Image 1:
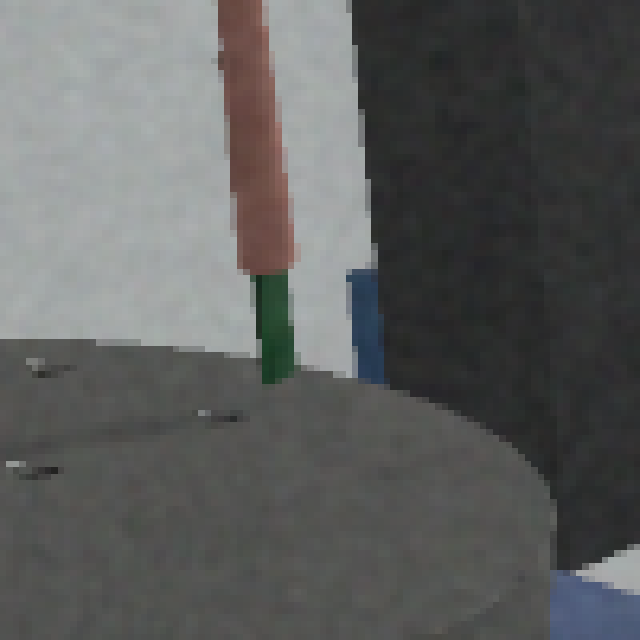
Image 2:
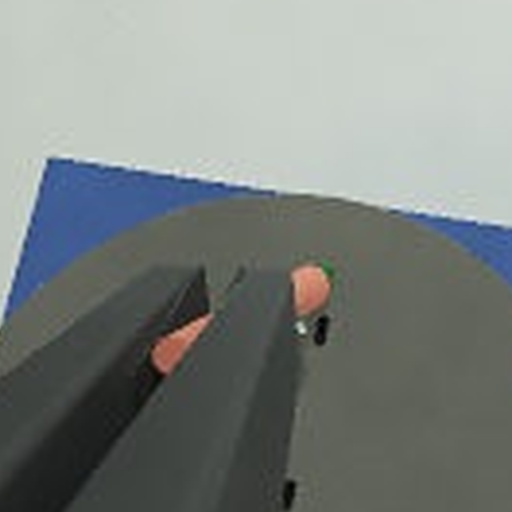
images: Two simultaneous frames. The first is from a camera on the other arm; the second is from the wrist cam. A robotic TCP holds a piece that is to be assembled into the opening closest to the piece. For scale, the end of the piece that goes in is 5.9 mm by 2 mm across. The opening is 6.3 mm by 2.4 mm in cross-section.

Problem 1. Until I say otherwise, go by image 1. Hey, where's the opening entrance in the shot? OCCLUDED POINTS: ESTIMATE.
(227, 419)
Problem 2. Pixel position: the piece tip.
(280, 377)
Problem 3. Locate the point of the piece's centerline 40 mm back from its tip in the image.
(248, 81)
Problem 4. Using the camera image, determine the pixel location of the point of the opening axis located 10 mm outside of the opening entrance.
(229, 342)
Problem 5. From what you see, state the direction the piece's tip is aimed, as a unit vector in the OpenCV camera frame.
[0.07, 0.94, 0.33]
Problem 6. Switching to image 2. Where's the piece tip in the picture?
(327, 279)
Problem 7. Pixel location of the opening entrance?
(321, 330)
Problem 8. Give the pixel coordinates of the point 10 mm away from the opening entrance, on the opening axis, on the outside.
(311, 329)
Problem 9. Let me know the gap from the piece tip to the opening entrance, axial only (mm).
3.5 mm
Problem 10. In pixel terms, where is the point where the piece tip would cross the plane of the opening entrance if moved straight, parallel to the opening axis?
(330, 280)
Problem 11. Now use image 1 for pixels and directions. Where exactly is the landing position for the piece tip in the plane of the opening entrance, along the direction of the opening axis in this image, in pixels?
(279, 404)
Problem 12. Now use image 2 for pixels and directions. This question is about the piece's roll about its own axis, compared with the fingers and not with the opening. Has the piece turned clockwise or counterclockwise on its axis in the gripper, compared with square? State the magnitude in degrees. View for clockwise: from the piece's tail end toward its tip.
Unclear from this view: somewhere between 29° clockwise and 2° counterclockwise. A closer look or another angle would help.
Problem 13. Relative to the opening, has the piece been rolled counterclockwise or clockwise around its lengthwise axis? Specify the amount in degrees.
Can't tell exactly from this view: somewhere between 17° clockwise and 14° counterclockwise. A closer look or another angle would help.
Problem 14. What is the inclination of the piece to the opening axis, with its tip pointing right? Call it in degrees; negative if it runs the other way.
1
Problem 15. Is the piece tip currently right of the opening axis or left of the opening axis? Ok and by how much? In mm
Right, 1.2 mm
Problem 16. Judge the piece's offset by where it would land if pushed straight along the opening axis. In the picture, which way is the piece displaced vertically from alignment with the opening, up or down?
Up
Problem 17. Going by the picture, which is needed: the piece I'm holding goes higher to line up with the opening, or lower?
lower
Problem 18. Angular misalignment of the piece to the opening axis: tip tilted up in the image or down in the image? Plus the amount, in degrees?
Up, 11°
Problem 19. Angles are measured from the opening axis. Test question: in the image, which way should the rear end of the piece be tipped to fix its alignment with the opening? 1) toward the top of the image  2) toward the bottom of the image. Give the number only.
1
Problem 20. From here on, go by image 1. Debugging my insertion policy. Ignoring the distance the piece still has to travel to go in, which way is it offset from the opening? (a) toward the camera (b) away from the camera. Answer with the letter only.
b
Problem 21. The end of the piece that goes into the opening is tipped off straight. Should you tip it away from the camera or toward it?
toward
